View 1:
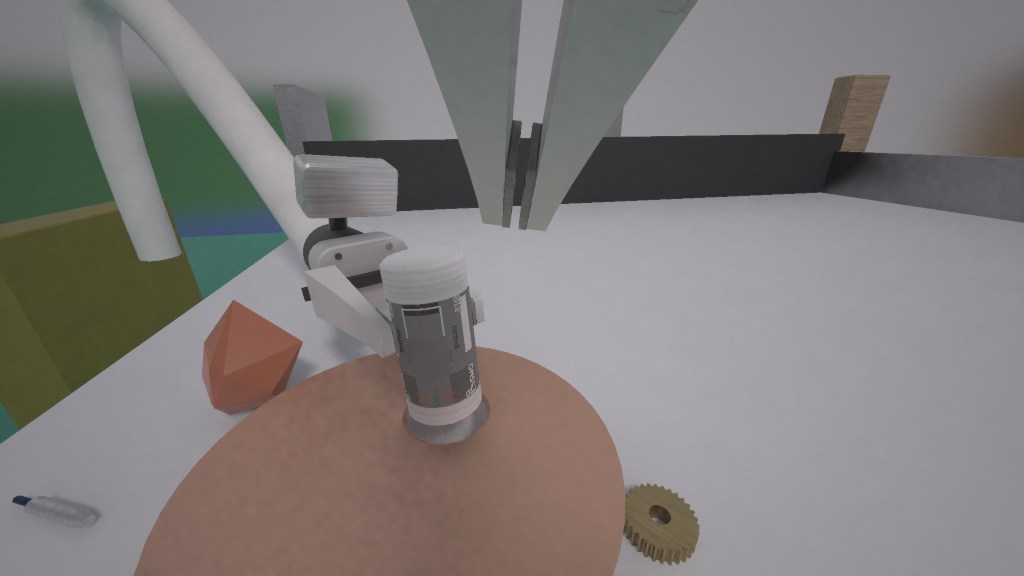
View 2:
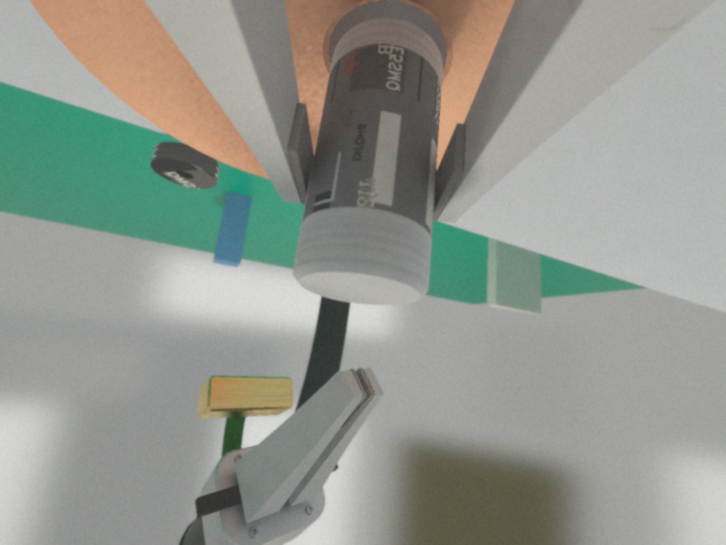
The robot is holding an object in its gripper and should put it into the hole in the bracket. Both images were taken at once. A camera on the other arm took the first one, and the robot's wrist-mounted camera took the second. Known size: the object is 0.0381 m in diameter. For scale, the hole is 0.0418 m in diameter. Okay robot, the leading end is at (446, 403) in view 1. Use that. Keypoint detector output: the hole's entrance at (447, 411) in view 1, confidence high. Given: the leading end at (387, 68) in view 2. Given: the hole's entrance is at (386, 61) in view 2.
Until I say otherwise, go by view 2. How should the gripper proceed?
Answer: Swing the object's back end 4° away from the camera, pivoting on its leading end. Move the object 1.4 mm away from the camera. Then slide it straight in.
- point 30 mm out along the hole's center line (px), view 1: (442, 363)
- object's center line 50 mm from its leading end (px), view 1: (432, 317)
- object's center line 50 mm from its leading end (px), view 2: (371, 194)
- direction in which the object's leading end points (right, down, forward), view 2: [0.12, -0.95, 0.29]
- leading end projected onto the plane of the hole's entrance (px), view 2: (388, 58)
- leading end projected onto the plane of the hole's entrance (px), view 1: (446, 409)
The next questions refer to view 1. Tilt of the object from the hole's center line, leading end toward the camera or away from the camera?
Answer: toward
